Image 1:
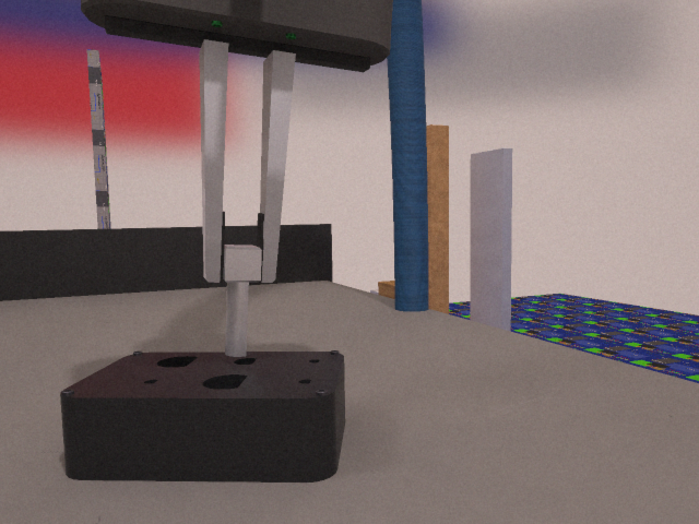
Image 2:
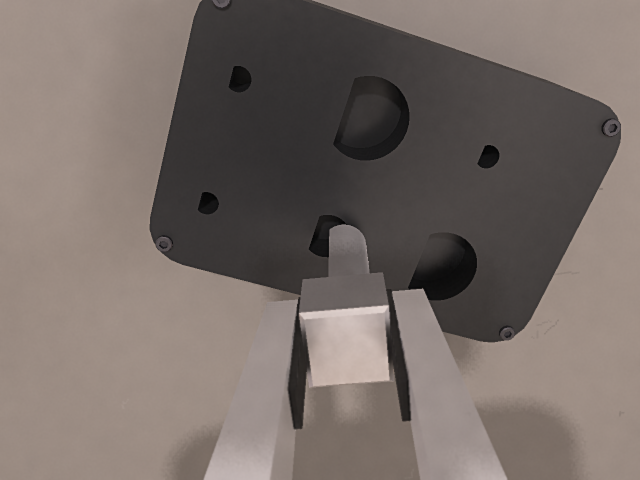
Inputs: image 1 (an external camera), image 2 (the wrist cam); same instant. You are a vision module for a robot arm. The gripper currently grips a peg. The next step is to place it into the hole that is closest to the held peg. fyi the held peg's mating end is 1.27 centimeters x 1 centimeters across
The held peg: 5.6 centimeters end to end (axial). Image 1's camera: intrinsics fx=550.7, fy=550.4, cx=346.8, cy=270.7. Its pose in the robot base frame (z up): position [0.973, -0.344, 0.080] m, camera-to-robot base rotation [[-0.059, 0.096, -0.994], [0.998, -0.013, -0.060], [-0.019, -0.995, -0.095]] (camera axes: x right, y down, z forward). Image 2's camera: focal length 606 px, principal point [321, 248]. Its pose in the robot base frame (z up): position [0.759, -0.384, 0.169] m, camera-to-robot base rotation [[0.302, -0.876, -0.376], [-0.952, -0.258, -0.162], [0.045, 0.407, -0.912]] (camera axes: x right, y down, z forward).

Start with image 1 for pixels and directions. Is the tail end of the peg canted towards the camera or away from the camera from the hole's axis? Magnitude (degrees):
1 degree towards

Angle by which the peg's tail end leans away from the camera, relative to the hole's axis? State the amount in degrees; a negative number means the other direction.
-1

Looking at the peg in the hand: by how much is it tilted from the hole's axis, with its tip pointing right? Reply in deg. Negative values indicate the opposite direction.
-4

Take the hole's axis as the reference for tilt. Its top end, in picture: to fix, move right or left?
left

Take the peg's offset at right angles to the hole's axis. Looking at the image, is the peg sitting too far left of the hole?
Yes

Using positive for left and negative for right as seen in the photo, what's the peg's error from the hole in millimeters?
+4.7 mm

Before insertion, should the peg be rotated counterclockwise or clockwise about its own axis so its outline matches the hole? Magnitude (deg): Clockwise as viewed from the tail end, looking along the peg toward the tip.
24 degrees clockwise
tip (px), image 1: [237, 353]
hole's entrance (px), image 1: [247, 361]
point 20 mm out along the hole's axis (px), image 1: [245, 323]
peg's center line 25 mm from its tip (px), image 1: [239, 306]
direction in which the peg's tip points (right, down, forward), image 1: [-0.05, 0.99, 0.10]
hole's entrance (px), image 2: [327, 236]
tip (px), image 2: [343, 245]
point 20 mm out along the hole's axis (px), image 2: [331, 266]
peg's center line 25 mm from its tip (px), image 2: [345, 283]
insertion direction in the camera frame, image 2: [-0.05, -0.41, 0.91]
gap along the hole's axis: 4.2 mm
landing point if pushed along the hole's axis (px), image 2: [342, 239]
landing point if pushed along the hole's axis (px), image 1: [237, 361]

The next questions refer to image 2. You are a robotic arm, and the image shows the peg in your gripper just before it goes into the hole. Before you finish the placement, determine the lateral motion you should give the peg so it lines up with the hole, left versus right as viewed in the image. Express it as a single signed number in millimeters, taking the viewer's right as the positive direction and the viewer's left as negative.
-4.4 mm

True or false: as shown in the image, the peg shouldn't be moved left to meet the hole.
False
